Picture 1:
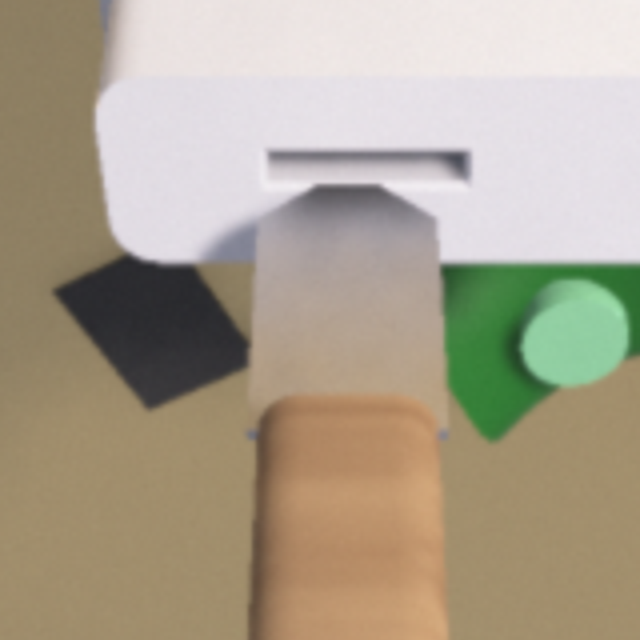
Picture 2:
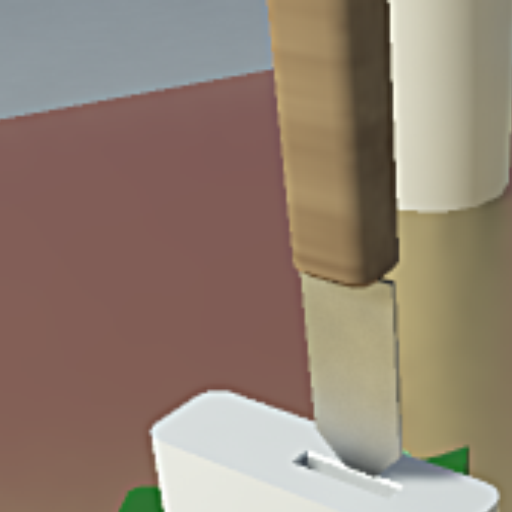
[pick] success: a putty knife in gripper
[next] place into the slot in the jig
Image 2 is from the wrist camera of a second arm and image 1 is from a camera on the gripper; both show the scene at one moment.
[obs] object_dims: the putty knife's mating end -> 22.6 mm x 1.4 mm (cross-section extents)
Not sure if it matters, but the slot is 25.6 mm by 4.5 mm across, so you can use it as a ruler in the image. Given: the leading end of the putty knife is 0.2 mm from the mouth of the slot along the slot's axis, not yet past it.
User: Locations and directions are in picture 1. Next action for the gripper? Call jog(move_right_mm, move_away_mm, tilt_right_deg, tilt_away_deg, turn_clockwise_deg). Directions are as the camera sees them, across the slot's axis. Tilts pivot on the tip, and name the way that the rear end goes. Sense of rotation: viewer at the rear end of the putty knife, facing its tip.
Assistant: jog(2.3, -2.2, 0, 2, 0)
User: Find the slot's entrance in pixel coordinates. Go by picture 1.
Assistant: (365, 170)
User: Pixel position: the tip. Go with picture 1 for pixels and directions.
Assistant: (347, 186)
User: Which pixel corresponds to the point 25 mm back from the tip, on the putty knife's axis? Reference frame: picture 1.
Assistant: (347, 307)
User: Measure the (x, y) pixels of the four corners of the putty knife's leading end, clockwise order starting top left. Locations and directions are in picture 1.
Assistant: (316, 183), (379, 183), (379, 189), (316, 189)
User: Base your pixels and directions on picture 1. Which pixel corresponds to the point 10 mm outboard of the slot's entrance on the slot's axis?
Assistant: (366, 219)
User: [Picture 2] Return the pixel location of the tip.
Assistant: (360, 471)
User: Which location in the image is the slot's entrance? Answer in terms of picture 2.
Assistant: (346, 473)
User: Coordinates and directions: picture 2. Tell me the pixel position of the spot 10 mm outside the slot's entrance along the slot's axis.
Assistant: (344, 435)
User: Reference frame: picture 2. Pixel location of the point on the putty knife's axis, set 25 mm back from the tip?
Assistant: (353, 373)
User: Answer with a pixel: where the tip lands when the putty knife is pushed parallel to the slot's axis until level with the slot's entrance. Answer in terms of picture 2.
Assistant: (360, 472)
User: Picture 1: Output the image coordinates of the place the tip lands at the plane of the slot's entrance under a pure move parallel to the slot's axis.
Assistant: (347, 185)
